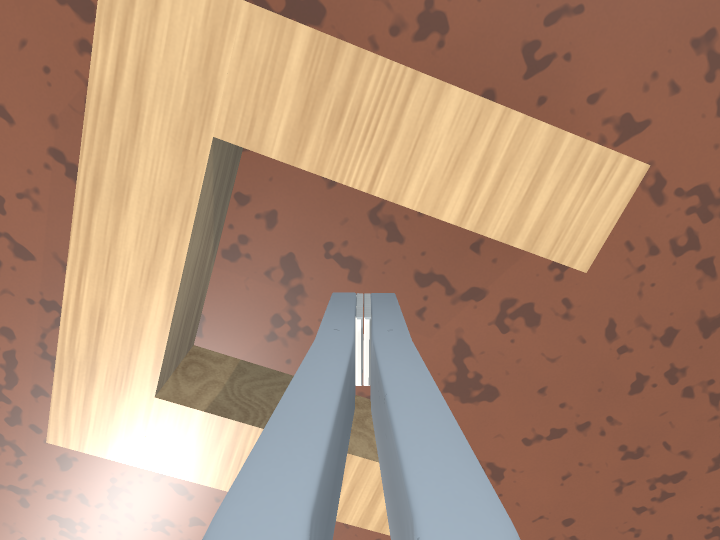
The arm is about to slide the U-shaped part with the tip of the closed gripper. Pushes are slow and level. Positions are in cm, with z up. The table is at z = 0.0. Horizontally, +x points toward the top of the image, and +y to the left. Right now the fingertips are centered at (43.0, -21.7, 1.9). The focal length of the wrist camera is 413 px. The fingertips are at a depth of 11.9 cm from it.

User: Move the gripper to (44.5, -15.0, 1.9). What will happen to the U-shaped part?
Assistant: It slides along with almost no turn.
